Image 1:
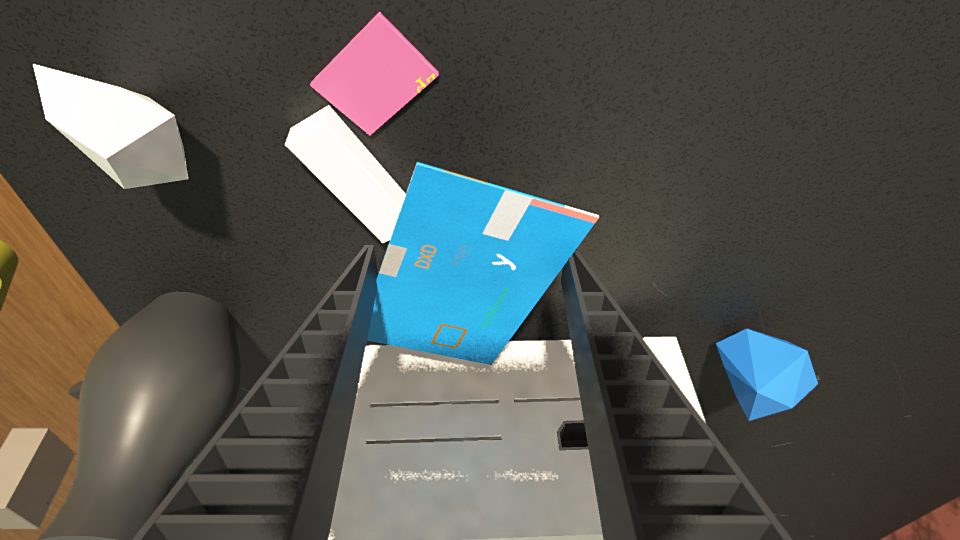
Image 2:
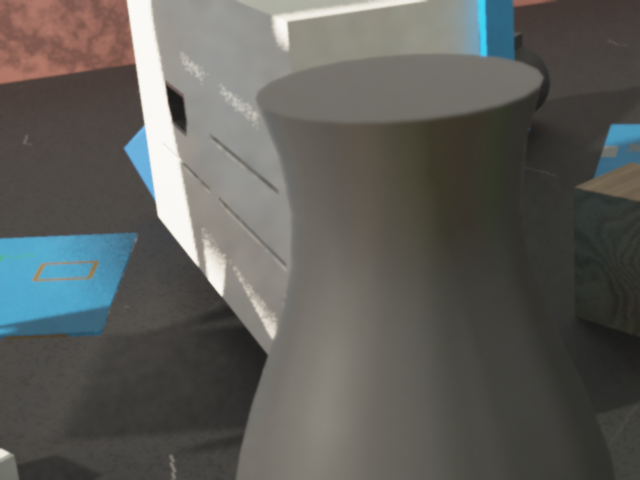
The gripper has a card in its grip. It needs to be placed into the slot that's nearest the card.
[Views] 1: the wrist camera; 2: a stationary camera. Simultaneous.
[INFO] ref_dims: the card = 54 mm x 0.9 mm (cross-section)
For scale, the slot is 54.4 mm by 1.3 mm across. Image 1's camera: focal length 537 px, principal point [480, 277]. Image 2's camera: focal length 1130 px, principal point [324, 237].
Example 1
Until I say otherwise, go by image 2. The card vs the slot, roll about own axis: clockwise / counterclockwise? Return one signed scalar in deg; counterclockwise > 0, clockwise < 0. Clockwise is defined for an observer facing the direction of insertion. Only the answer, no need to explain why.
-2

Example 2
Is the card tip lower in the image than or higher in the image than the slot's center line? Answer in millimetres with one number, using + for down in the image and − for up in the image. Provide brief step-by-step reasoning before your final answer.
Leading end at [121, 279], slot at [248, 229]
Gap along the axis ≈ 31.2 mm
Pushed straight in, it lands at [252, 251]
Its miss has a component of 22.0 px down in the image
Scale that way ≈ 4.25 px/mm
Offset = 22.0 / 4.25 = 5.2 mm
So: 5.2

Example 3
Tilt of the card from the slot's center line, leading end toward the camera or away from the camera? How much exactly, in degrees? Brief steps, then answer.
If it were straight, the card would be seen about 83° from end-on
It's seen about 100° from end-on
Its rear end leans 100 - 83 = 17° away from the camera, so its leading end points toward the camera
So: toward, 17°

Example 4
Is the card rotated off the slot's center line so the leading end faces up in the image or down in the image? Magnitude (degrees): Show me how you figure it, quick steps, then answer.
Leading end at [121, 279]
20 mm back along its center line: [33, 282]
If it were straight, that would be at [32, 297]
The difference has a component of 14.4 px up in the image
At about 4.46 px/mm, that's 14.4 / 4.46 = 3.2 mm
Its rear end leans asin(3.2 / 20) = 9° that way, so its leading end points down in the image
So: down, 9°
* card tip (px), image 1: [426, 351]
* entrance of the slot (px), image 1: [434, 403]
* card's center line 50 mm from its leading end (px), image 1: [468, 271]
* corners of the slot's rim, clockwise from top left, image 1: [373, 403], [496, 399], [496, 402], [372, 406]
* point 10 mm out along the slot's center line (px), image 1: [433, 390]
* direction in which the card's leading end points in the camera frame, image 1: [-0.35, 0.61, 0.71]
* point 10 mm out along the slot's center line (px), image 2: [207, 238]
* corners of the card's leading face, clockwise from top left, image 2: [137, 234], [137, 238], [102, 332], [102, 328]
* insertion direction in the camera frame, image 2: [0.93, -0.20, 0.31]
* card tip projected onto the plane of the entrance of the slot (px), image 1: [431, 392]

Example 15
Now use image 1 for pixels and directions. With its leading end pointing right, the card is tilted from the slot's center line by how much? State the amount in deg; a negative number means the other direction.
-20

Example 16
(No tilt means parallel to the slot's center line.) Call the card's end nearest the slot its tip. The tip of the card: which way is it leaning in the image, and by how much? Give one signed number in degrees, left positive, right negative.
20°
